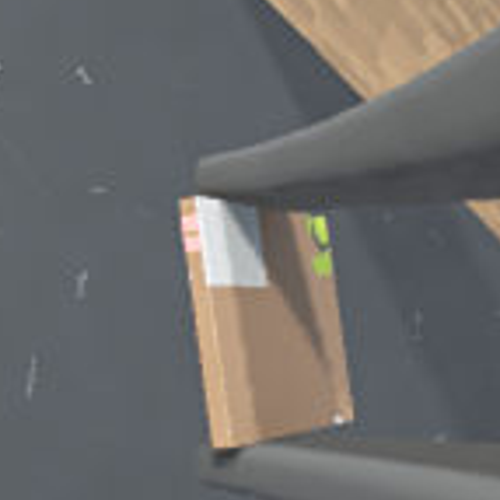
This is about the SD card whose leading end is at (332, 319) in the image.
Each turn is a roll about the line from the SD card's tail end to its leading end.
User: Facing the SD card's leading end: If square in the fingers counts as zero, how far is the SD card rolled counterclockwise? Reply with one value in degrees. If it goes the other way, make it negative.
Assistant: -8

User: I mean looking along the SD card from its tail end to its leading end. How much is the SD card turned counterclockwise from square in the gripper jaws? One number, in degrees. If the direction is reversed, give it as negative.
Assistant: +8

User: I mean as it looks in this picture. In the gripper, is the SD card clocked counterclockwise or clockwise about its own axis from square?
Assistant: counterclockwise

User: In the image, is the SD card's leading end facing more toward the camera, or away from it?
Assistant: away
